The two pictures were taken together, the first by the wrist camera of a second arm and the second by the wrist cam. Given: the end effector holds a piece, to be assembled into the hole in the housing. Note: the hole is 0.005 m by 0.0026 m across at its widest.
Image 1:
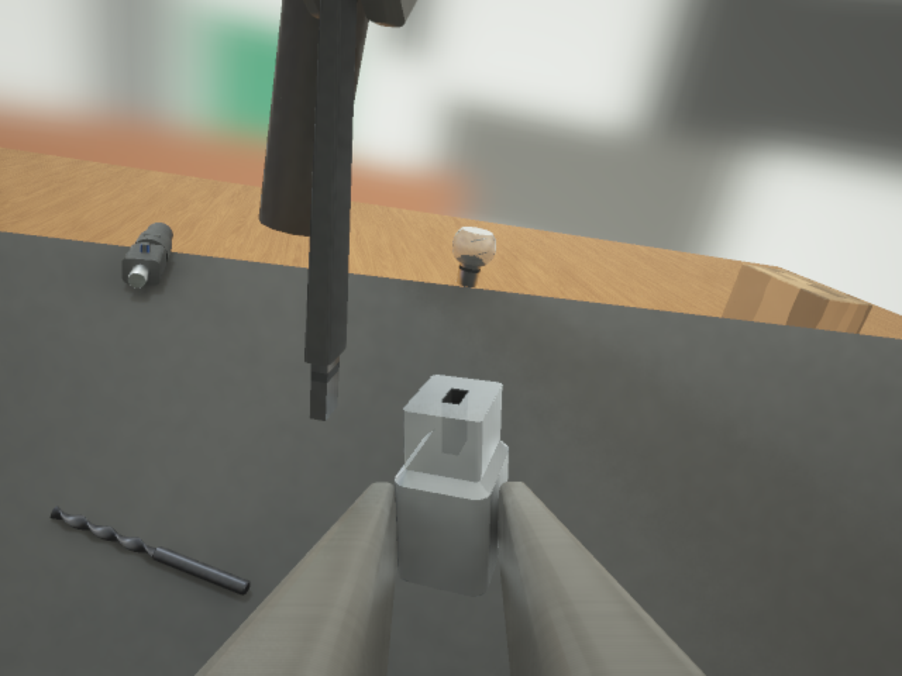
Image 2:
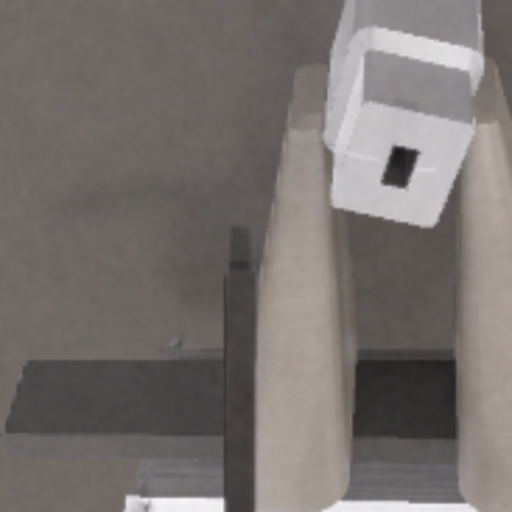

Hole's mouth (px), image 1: [455, 396]
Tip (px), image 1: [323, 412]
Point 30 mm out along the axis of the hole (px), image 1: [456, 193]
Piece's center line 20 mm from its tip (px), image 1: [329, 270]
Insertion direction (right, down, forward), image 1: [0.00, 0.95, 0.33]
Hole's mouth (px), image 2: [399, 167]
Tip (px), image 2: [239, 241]
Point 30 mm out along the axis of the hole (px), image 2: [396, 383]
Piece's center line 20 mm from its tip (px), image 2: [239, 377]
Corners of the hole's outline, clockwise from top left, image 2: [394, 146], [418, 151], [405, 187], [381, 182]
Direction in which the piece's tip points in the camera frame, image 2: [-0.01, -0.72, 0.69]
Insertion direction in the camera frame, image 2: [0.10, -0.71, 0.70]
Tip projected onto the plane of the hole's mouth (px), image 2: [241, 232]
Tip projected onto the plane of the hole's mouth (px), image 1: [324, 422]
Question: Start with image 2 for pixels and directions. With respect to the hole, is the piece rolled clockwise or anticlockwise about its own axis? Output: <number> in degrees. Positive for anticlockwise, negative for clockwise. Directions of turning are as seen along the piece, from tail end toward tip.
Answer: 9
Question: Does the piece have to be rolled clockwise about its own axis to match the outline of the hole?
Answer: Yes
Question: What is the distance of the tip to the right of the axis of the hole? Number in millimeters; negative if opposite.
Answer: -16.6
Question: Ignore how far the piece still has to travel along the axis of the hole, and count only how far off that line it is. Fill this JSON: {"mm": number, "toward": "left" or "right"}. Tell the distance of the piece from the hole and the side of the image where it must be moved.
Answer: {"mm": 16.6, "toward": "right"}
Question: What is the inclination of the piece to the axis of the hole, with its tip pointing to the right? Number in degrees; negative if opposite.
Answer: -6
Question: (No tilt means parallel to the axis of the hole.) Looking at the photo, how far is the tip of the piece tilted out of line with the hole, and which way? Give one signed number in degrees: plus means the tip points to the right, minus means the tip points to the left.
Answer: -6°
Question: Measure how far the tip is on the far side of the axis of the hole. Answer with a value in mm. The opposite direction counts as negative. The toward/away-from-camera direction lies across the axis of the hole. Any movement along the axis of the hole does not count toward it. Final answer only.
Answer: 11.2
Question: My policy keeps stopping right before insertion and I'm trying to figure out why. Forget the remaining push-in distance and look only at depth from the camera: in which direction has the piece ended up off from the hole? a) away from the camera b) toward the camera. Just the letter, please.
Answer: a
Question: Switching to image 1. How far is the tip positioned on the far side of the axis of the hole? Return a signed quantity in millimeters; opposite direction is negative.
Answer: -6.6
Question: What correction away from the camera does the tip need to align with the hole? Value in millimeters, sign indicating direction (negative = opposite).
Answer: 6.6
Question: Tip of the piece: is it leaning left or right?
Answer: Left.
